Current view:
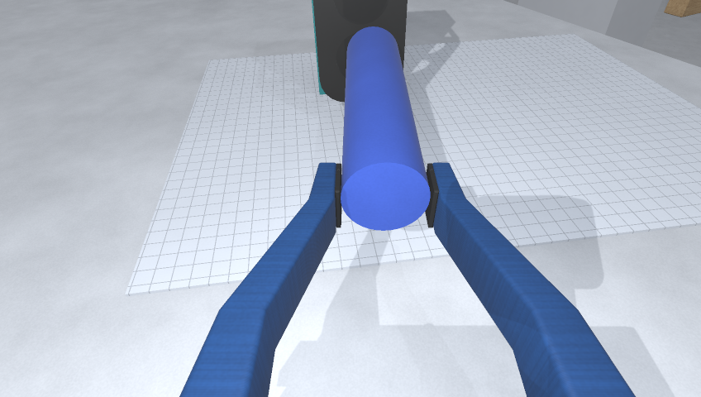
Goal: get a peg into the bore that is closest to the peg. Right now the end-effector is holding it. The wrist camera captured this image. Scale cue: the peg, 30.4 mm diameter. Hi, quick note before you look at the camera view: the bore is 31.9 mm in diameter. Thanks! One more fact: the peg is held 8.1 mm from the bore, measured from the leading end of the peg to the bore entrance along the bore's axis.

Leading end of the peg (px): (372, 53)
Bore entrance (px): (362, 58)
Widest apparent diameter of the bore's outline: 52 px
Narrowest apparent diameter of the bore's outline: 50 px
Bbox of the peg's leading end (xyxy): [347, 26, 398, 77]
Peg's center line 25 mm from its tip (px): (374, 70)
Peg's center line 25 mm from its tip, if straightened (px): (377, 70)
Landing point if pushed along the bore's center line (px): (371, 48)
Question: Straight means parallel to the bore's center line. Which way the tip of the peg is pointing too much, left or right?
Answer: It points too much to the right.
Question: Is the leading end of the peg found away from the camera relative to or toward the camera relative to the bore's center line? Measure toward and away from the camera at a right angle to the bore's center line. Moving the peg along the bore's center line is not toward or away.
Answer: Toward
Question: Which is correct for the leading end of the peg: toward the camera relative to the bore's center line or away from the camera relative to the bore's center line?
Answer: Toward
